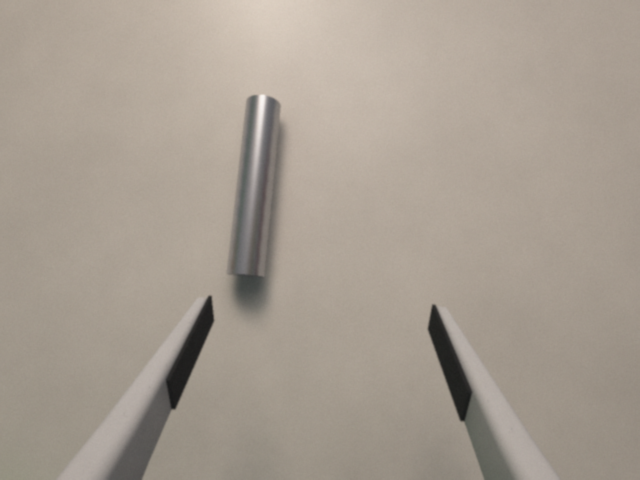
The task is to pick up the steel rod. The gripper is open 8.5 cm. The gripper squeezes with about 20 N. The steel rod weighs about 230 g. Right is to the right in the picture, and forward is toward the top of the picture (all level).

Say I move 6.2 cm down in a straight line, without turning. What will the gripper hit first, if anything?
The table
